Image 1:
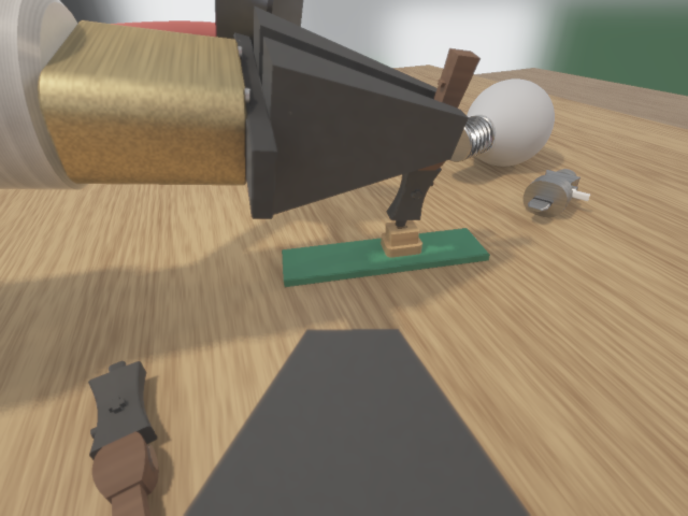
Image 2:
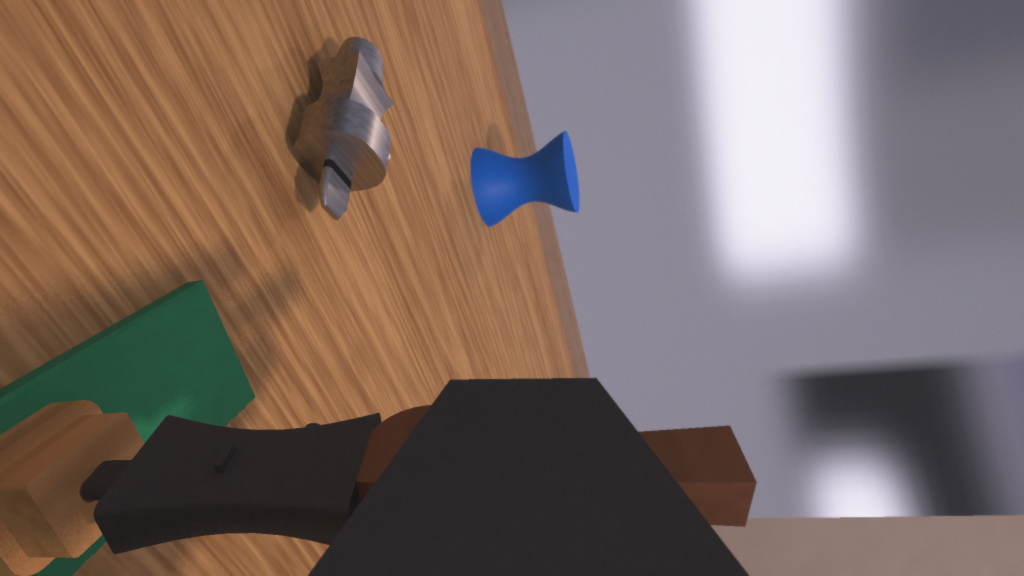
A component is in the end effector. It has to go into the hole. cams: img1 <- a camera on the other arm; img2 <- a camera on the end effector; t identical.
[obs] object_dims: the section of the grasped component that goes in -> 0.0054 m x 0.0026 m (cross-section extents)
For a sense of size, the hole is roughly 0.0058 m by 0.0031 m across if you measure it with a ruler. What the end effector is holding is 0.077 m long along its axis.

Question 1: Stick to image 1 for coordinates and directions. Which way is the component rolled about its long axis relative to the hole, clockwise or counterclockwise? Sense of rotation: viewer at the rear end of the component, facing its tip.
counterclockwise

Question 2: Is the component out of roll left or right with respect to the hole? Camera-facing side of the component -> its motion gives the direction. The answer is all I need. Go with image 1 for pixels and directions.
right

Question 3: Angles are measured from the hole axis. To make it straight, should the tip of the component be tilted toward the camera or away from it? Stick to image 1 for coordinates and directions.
The tip should be tilted 7° toward the camera.

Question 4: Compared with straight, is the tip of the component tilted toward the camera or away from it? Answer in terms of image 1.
The tip is tilted 7° away from the camera.

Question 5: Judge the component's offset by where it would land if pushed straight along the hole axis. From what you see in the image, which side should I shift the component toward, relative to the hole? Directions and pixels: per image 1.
The right

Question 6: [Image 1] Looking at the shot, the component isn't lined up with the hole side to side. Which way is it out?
Left

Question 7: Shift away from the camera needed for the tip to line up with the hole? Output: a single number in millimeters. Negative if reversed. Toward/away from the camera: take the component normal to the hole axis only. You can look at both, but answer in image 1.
-0.6
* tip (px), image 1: (399, 225)
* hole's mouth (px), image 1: (402, 227)
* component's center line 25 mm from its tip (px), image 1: (416, 181)
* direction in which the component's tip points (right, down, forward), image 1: [-0.18, 0.70, 0.69]
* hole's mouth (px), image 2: (101, 480)
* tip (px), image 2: (96, 480)
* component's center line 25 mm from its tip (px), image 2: (300, 478)
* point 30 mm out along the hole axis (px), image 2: (310, 472)
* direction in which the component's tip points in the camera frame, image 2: [-1.00, 0.02, 0.02]
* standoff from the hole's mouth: 0.7 mm
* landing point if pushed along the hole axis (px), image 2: (91, 480)
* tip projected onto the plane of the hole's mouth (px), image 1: (399, 226)
